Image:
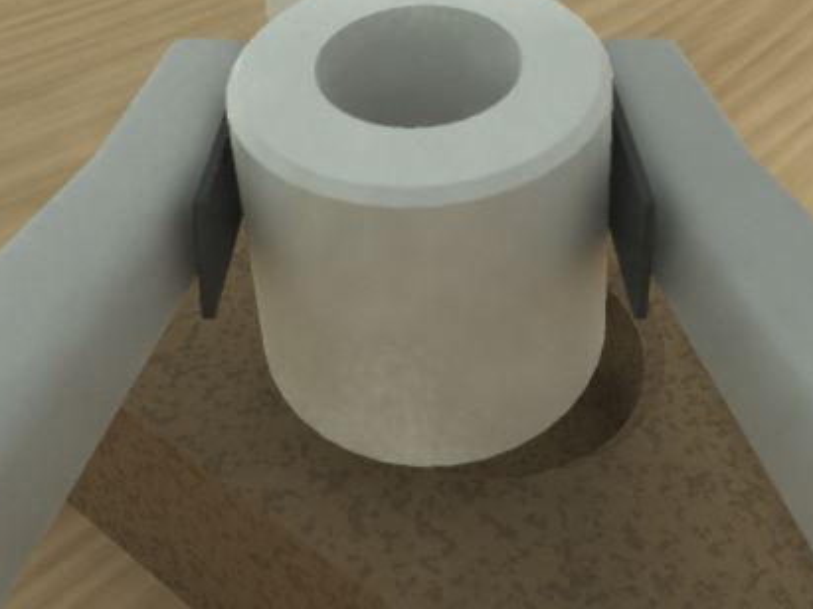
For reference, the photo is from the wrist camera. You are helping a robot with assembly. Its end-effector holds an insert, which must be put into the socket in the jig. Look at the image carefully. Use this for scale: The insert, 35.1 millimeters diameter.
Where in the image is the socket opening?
[483, 324]
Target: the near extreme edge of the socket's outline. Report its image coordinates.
[480, 459]
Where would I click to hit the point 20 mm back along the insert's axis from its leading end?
[424, 153]
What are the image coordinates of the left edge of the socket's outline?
[325, 311]
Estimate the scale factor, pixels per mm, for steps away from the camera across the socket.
6.5
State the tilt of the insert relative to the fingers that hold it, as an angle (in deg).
83 degrees
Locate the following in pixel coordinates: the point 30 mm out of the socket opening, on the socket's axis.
[498, 86]
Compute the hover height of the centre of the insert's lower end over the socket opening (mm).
8 mm
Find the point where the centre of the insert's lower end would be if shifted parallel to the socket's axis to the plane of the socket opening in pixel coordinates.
[430, 367]
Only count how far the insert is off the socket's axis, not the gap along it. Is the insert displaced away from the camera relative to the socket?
No
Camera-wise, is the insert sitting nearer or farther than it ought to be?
nearer
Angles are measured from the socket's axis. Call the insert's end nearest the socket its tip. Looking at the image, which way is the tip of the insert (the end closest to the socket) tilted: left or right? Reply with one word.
right
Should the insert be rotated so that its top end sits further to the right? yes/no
yes
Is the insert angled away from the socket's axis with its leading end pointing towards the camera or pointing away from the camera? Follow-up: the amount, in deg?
Away, 7 degrees
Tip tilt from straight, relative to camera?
7° away from the camera.
